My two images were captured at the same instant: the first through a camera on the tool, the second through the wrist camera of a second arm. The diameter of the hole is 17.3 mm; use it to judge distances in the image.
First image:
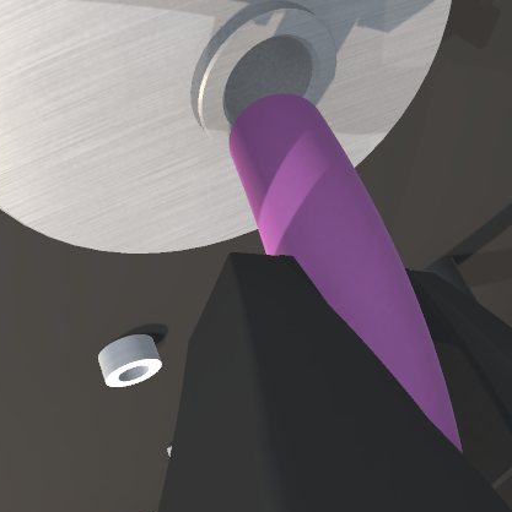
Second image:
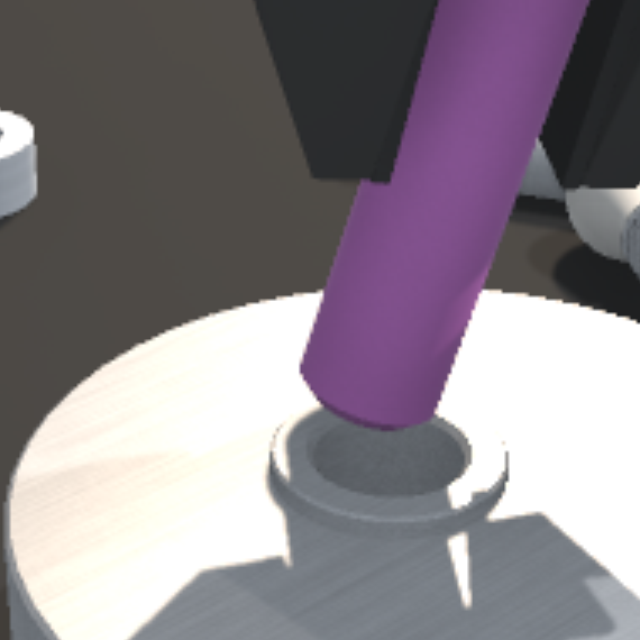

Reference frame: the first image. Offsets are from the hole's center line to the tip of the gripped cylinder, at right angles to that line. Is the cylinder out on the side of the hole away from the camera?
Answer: Yes

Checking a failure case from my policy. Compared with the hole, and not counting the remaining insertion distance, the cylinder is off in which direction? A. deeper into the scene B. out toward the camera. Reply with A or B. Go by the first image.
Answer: A

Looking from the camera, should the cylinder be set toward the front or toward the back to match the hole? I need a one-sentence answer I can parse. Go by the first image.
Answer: It should be set toward the front.

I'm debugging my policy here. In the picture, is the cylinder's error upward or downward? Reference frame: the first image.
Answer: Downward

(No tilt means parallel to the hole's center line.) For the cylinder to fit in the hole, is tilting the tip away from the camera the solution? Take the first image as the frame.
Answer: No
